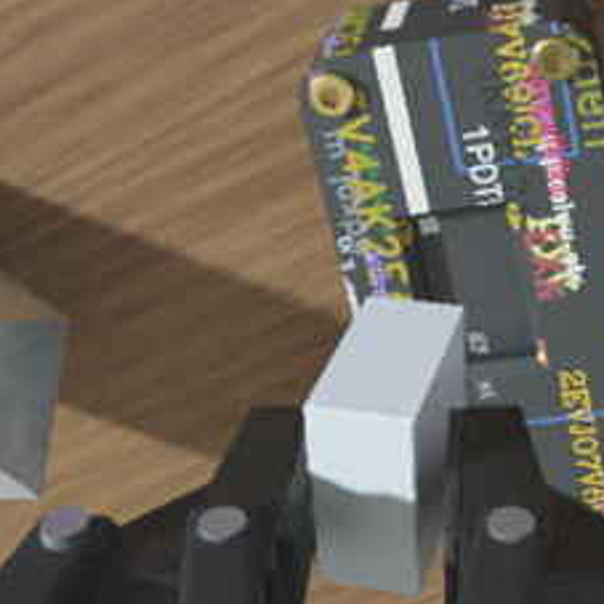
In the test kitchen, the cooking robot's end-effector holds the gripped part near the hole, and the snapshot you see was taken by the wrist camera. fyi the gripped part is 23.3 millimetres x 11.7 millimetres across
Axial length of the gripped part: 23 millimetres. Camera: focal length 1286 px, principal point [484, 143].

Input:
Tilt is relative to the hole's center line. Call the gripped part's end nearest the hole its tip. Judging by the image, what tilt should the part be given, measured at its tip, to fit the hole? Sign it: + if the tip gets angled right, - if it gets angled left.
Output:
-9°

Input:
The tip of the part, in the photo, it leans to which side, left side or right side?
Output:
right

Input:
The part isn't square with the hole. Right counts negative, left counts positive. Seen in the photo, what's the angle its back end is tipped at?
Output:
9°

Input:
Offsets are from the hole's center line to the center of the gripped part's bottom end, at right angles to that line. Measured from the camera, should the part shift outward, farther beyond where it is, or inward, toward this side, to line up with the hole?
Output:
Outward

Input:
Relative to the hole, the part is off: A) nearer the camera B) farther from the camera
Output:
A

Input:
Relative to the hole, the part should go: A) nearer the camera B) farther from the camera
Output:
B

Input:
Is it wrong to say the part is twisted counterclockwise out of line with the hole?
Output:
Yes

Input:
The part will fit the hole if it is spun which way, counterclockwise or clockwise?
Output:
counterclockwise

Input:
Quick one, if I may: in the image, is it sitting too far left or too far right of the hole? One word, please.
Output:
left

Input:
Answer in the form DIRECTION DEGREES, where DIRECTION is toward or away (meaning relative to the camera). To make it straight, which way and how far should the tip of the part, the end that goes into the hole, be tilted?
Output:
away 3
